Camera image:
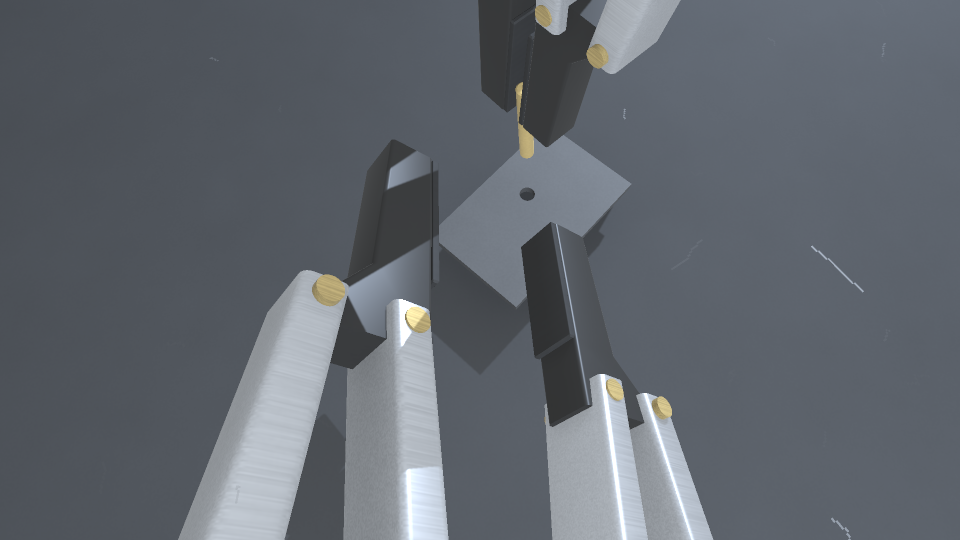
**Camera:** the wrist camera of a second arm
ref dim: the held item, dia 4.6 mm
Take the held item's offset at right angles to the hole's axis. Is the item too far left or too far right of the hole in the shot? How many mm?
Left, 2 mm

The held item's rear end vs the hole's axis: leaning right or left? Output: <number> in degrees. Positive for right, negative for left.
-5

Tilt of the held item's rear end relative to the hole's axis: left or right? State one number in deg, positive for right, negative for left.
-5

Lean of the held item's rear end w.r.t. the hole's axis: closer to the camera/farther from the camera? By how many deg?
closer, 6°

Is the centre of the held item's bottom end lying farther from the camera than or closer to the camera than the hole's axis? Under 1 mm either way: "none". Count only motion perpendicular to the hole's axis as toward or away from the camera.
farther

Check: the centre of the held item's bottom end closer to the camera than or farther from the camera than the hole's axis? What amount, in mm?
farther, 2 mm

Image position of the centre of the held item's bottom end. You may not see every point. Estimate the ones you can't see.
[526, 152]

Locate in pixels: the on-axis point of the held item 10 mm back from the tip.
[526, 136]

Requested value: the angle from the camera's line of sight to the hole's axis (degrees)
31°

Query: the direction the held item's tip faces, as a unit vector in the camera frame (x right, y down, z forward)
[0.10, 0.31, 0.95]

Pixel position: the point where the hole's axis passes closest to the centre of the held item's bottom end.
[532, 157]

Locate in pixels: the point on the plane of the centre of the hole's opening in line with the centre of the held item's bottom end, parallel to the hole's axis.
[522, 189]
